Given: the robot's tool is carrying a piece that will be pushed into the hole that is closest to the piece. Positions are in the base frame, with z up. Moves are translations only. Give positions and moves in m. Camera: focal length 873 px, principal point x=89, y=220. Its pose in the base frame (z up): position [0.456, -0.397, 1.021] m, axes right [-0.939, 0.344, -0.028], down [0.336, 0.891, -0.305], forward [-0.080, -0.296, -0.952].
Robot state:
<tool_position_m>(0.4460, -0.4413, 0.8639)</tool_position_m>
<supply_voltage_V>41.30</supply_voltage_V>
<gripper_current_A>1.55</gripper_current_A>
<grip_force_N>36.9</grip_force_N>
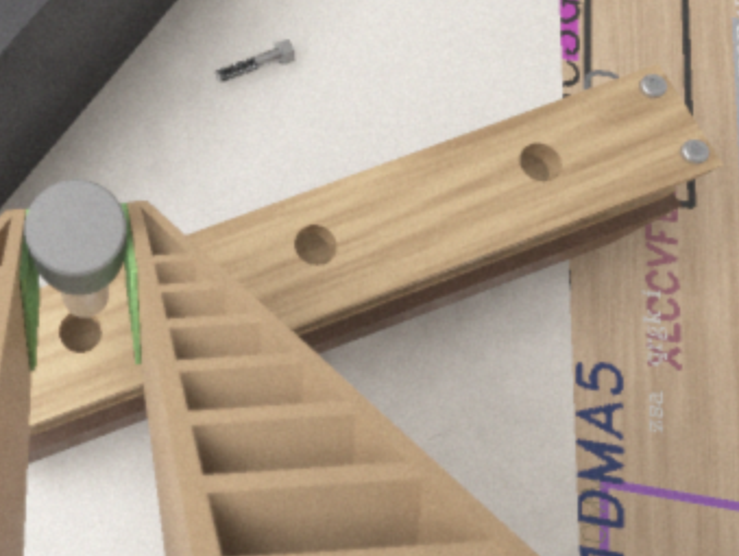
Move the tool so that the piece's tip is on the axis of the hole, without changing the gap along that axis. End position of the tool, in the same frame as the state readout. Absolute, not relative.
(0.4490, -0.4395, 0.8639)
